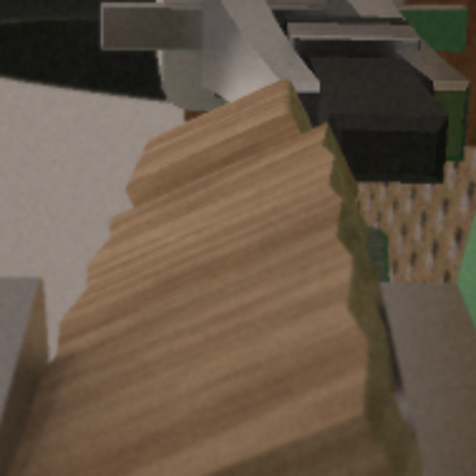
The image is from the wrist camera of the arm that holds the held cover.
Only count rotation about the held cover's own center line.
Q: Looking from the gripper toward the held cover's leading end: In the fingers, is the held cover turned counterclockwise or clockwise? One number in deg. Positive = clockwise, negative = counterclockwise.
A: -27
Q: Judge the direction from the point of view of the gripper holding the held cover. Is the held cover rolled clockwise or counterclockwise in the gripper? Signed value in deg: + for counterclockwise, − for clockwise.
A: 27
